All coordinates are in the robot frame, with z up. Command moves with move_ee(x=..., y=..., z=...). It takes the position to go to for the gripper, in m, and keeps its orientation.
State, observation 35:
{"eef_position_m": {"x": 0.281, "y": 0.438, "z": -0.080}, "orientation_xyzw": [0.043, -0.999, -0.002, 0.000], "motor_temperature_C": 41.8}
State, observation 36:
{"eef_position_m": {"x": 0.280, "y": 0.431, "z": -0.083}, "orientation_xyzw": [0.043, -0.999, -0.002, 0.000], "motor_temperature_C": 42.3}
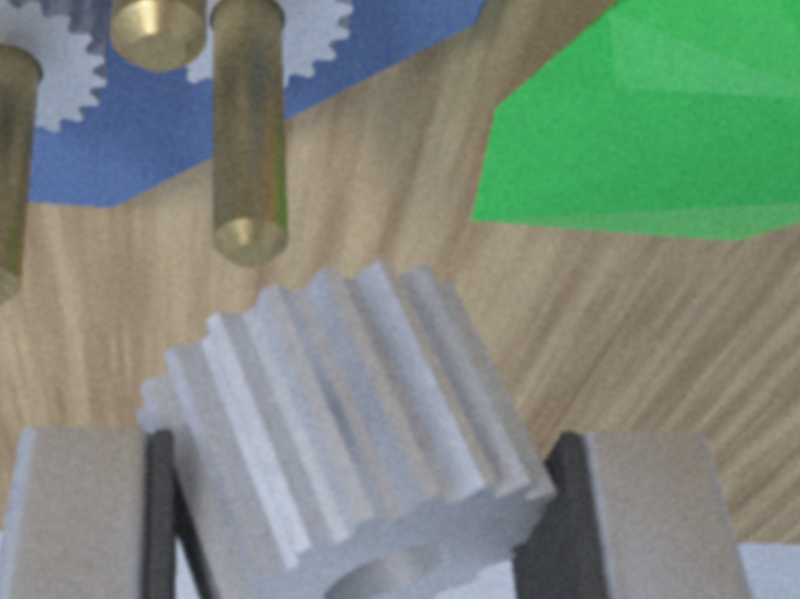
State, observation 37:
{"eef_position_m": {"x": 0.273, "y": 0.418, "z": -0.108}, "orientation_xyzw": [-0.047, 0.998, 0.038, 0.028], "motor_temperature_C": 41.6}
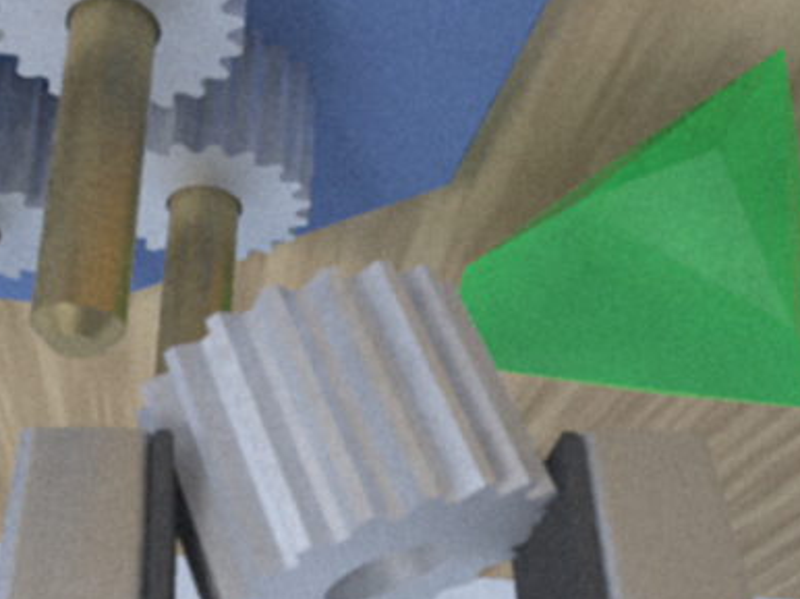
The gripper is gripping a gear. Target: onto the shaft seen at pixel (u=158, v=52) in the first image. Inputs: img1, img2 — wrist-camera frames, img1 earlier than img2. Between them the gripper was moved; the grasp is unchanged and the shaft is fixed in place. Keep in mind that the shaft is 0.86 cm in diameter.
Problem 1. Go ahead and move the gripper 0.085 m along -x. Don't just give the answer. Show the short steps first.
Now at {"x": 0.273, "y": 0.418, "z": -0.108}
Move by {"x": -0.085, "y": 0.000, "z": 0.000}
x: 0.273 - 0.085 = 0.188
y: 0.418 + 0.000 = 0.418
z: -0.108 + 0.000 = -0.108
Final answer: move_ee(x=0.188, y=0.418, z=-0.108)

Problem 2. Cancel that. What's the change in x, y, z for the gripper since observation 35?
{"x": -0.008, "y": -0.020, "z": -0.028}

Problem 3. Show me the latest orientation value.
[-0.047, 0.998, 0.038, 0.028]
